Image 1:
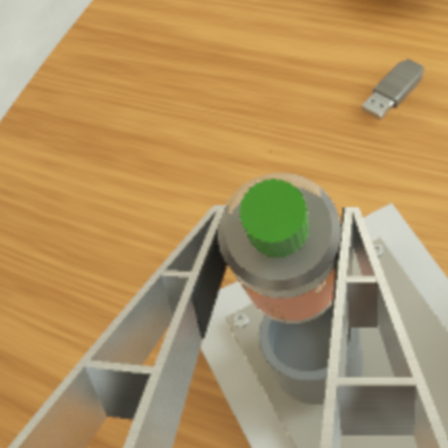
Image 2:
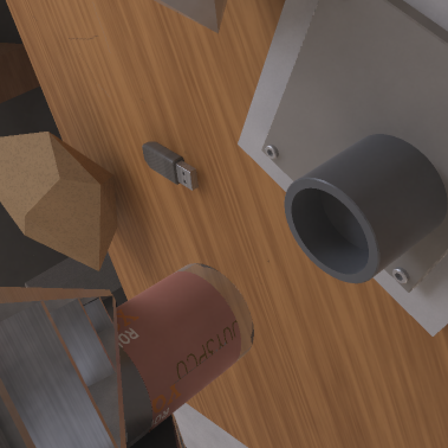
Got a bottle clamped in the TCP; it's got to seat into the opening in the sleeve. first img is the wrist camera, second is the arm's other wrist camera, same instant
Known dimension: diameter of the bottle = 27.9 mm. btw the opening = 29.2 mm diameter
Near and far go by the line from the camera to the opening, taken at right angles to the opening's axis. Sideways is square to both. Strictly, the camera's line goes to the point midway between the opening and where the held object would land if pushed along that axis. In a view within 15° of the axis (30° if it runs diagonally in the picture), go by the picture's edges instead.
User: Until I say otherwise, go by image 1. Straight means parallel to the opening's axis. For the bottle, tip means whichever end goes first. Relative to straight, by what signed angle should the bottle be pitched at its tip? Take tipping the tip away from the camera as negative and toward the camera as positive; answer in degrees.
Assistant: +14°
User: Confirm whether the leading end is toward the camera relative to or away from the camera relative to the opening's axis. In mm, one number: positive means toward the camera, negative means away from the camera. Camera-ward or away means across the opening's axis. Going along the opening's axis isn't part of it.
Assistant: 0.4
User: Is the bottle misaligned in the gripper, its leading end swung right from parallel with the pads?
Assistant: No
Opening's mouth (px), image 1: (308,332)
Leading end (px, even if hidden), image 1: (293,277)
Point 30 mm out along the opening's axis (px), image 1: (298,297)
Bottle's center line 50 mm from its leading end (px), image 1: (277,225)
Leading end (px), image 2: (217,307)
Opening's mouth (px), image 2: (327,231)
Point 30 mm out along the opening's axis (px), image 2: (255,281)
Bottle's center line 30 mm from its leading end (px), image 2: (137,363)
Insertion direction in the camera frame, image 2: [0.81, -0.42, 0.41]
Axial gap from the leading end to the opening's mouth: 44.7 mm
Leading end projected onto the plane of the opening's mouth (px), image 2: (328,230)
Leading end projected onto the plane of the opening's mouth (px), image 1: (309,333)
